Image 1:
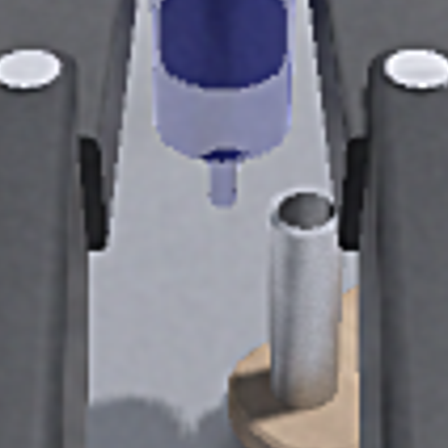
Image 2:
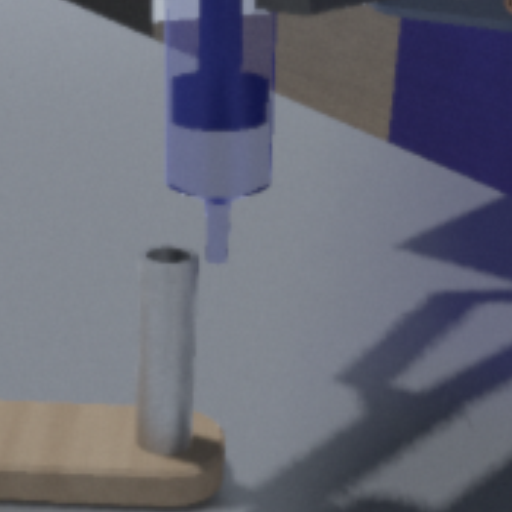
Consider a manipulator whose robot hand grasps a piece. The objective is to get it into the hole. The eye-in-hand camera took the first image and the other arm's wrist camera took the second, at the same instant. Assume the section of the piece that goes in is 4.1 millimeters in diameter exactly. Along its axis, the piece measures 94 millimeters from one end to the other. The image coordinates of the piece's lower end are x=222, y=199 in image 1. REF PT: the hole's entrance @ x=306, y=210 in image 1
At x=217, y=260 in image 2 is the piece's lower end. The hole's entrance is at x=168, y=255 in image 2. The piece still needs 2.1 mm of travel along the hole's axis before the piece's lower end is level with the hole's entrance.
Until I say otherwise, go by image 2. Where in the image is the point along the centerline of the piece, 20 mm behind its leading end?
x=218, y=137

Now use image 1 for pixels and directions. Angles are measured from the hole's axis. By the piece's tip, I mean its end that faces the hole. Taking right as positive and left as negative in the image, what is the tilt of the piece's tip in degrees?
-2°

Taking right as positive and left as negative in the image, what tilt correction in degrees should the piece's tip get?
2°

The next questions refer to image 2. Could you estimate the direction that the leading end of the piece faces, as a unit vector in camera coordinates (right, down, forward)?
[0.00, 0.90, 0.43]

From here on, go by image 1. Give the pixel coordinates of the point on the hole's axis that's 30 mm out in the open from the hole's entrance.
x=306, y=15

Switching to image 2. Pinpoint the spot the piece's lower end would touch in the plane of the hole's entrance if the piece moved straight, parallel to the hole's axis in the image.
x=216, y=272

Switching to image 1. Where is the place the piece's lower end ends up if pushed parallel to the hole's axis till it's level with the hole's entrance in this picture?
x=223, y=211

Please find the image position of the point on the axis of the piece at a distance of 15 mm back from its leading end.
x=222, y=106

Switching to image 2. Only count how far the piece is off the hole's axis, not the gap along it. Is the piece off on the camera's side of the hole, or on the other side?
the camera's side
